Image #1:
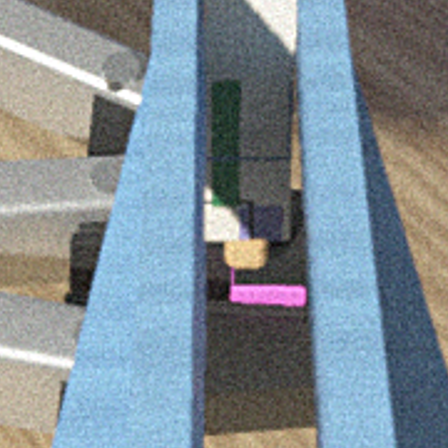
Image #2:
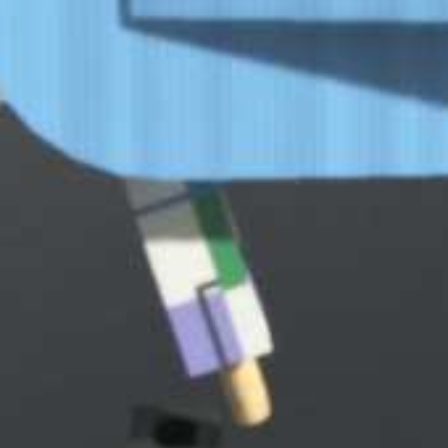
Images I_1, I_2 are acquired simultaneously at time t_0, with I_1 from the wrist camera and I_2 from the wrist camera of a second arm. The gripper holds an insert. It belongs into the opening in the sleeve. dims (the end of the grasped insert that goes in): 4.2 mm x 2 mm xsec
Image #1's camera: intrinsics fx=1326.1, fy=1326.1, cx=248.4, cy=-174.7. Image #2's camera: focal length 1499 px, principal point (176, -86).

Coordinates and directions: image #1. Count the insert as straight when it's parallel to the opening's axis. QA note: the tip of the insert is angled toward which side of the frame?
Right
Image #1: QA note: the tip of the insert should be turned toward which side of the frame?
Left
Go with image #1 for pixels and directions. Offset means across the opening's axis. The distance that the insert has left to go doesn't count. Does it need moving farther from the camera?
Yes.
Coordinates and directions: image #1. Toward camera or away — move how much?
5 mm away from the camera.
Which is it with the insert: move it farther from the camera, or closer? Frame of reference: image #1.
Move it farther from the camera, 5 mm.
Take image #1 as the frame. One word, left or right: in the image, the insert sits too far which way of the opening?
left
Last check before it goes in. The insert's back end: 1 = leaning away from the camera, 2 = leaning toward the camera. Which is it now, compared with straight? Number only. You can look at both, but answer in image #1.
1
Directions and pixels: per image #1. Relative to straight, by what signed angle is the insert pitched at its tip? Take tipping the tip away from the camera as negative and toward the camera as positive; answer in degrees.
+18°
